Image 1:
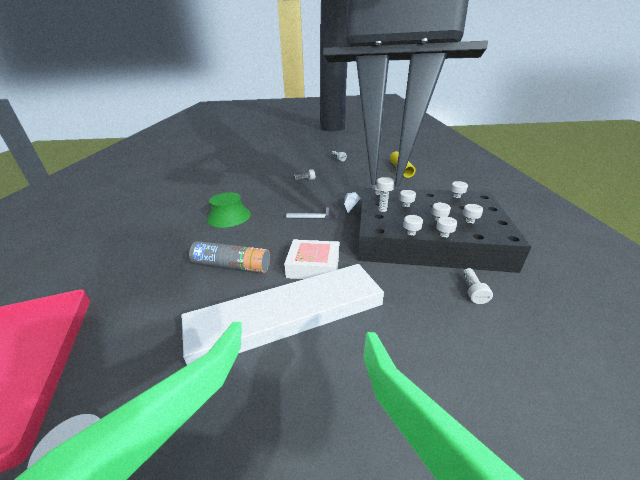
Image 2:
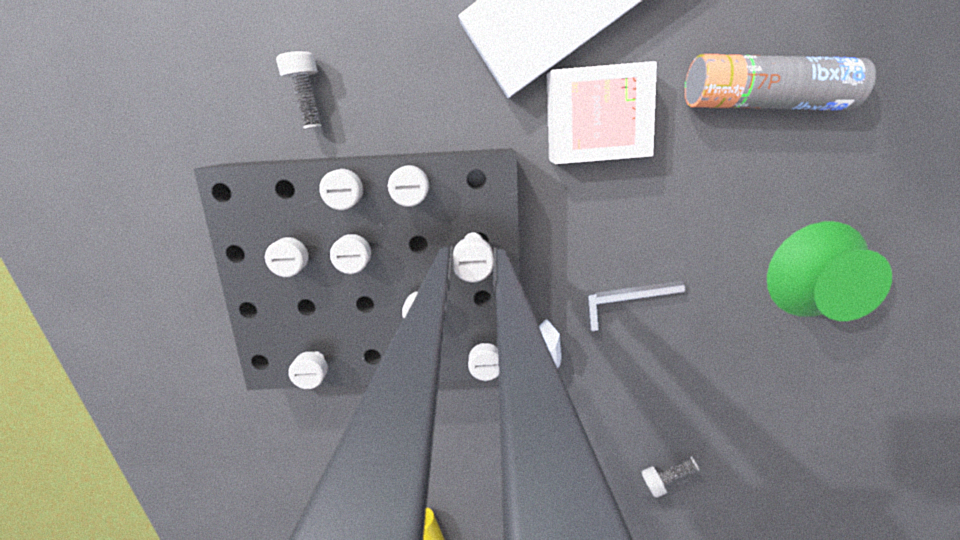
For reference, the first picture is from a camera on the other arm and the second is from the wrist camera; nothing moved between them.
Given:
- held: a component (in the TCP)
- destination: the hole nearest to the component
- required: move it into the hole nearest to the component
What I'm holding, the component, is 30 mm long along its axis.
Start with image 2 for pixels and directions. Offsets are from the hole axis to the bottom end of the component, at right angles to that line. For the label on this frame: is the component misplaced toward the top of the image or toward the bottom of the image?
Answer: Top

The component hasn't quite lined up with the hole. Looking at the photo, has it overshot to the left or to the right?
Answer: It has overshot to the left.

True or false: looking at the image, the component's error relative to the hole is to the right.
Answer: False

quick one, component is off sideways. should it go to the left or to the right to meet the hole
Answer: to the right
